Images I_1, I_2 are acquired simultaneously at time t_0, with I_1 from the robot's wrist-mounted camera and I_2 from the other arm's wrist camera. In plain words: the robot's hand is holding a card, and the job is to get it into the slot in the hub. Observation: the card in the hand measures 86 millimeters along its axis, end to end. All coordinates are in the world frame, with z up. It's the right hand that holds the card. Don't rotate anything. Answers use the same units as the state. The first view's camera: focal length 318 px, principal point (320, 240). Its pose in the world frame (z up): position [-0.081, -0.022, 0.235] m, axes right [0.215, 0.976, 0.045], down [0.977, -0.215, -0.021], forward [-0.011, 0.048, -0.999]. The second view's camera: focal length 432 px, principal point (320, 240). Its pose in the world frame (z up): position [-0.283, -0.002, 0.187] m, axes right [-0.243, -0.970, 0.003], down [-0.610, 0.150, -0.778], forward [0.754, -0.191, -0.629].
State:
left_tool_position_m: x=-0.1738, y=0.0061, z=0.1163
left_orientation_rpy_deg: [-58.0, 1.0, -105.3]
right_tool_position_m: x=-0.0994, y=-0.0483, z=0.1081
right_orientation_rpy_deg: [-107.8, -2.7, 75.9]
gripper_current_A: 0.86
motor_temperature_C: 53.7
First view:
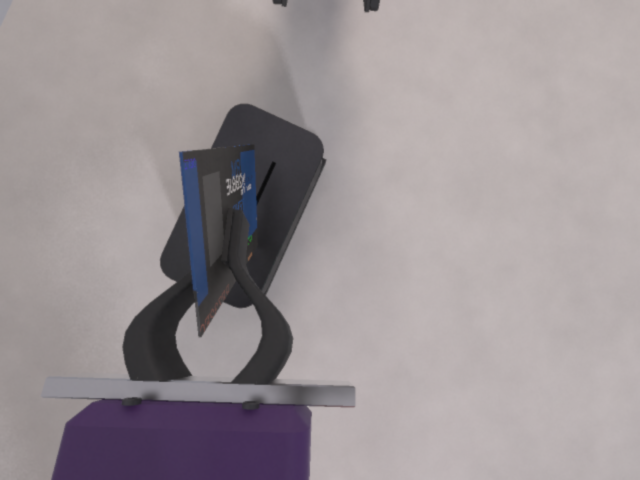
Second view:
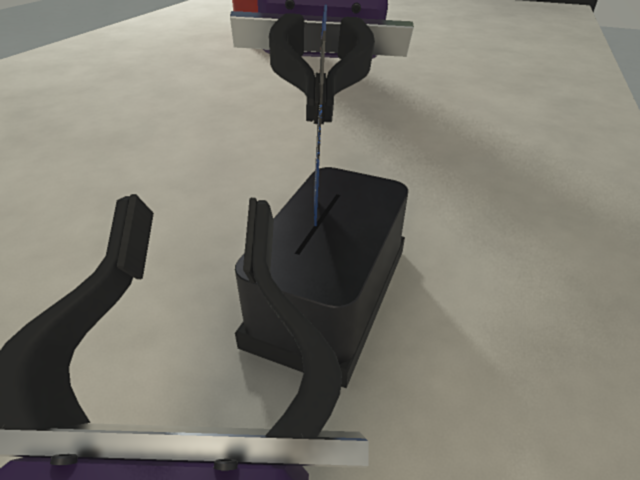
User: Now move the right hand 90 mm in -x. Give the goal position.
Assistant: x=-0.1894, y=-0.0483, z=0.1081
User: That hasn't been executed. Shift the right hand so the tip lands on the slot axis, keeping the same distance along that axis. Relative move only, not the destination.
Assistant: x=0.0031, y=-0.0031, z=0.0000
